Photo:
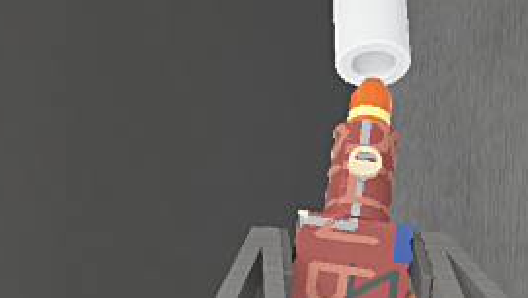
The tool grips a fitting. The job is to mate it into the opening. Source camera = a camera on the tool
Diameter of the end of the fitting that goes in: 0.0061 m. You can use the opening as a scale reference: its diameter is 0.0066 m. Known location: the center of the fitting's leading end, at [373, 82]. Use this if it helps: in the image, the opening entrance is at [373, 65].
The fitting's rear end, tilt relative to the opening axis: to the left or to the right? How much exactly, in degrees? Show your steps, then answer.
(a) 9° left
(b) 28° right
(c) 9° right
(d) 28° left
Tip at [373, 82]
30 mm back along its center line: [350, 262]
If it were straight, that would be at [383, 253]
The difference has a component of 33.0 px to the left
At about 7.19 px/mm, that's 33.0 / 7.19 = 4.6 mm
Its rear end leans asin(4.6 / 30) = 9° that way, so its tip points to the right
So: a

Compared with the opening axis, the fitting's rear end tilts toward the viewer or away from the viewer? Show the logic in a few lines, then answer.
If it were straight, the fitting would be seen about 52° from end-on
It's seen about 58° from end-on
Its rear end leans 58 - 52 = 6° away from the viewer, so its tip points toward the viewer
So: Away

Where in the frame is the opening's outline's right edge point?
[395, 63]

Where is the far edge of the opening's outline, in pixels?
[374, 79]

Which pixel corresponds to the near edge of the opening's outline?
[372, 51]

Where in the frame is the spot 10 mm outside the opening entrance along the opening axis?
[376, 118]

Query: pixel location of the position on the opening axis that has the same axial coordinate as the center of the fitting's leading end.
[374, 82]

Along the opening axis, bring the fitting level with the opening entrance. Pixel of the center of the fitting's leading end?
[372, 65]
